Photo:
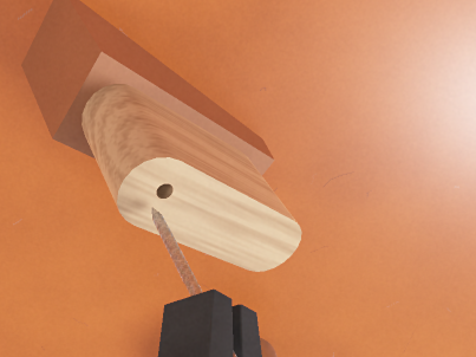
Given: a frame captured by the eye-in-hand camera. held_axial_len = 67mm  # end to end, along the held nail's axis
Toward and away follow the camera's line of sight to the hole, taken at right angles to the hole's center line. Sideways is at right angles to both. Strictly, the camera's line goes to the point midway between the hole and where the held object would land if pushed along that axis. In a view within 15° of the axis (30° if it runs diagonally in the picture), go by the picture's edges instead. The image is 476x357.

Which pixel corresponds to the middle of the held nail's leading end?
(152, 208)
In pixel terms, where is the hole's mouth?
(164, 191)
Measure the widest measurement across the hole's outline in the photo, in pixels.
18 px
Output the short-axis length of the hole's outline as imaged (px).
14 px
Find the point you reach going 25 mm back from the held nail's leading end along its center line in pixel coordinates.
(193, 287)
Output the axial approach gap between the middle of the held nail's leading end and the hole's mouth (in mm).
1.2 mm
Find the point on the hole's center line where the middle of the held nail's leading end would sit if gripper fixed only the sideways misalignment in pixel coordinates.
(166, 194)
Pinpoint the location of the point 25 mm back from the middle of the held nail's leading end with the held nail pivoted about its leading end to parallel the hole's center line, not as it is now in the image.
(193, 287)
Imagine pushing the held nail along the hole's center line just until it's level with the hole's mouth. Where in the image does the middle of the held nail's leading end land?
(150, 204)
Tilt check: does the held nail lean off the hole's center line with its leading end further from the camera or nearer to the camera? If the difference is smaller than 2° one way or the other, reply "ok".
ok
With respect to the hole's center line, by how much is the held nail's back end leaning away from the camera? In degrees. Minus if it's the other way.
0
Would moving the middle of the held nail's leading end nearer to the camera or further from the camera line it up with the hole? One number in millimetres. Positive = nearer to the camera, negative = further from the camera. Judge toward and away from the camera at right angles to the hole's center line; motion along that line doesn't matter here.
1.3
